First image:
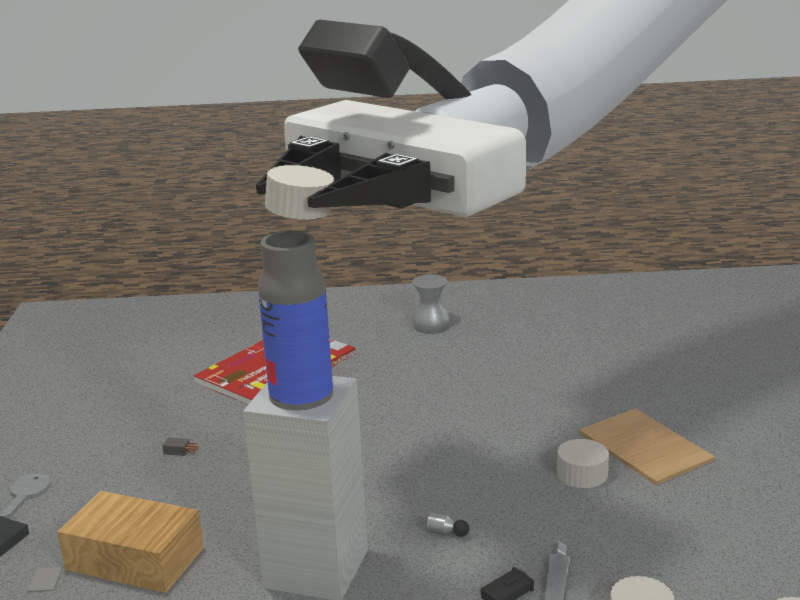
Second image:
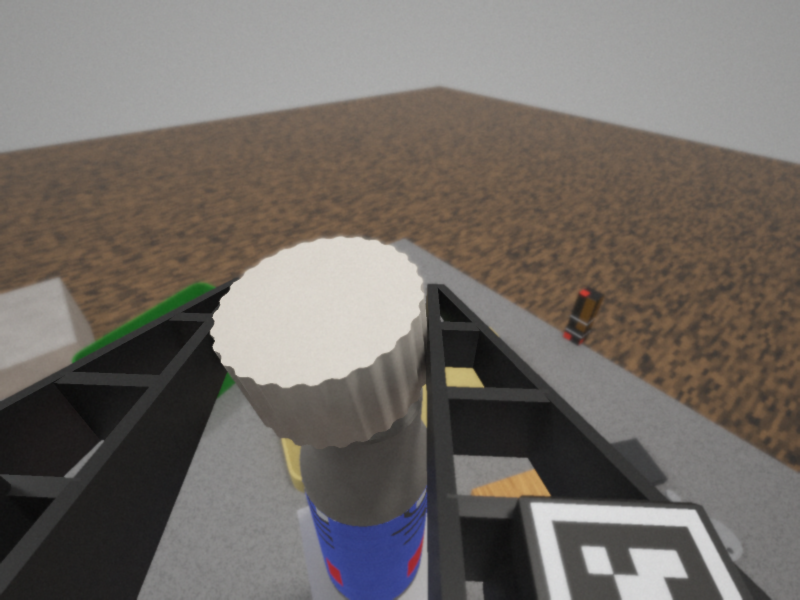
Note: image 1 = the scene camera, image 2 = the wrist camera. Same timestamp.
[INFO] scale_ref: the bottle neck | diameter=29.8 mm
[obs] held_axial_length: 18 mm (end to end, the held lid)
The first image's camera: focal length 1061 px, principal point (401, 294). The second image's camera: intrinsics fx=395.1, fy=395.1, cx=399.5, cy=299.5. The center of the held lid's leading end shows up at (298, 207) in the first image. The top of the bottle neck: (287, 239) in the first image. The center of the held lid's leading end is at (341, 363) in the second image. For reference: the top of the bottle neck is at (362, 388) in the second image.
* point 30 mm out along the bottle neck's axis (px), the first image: (282, 187)
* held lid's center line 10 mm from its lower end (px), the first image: (299, 190)
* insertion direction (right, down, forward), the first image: [0.04, 0.91, 0.40]
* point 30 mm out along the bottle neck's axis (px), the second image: (354, 289)
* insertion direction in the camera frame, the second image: [-0.01, 0.79, 0.61]
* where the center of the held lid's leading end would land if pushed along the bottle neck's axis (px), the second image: (347, 414)
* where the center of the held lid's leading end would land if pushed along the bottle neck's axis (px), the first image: (300, 236)
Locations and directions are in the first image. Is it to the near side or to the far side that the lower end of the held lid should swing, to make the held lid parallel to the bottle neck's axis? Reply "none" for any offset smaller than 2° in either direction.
none
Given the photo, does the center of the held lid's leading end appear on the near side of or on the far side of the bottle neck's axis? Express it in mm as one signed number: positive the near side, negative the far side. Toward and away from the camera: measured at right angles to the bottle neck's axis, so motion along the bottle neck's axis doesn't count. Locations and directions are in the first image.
-3.3
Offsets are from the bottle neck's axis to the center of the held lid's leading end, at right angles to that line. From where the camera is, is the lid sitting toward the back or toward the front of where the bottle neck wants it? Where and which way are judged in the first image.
back
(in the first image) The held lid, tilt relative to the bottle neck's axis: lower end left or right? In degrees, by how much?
left, 9°
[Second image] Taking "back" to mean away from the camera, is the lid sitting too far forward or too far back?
too far forward
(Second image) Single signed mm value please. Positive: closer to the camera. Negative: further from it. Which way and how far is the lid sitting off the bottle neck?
6.9
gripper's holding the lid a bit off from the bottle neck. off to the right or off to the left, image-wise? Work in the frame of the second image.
to the left
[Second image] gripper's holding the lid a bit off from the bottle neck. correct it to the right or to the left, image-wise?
to the right
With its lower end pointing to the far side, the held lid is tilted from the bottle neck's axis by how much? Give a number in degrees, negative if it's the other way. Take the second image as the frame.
4
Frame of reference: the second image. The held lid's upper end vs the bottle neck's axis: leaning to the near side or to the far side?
near side
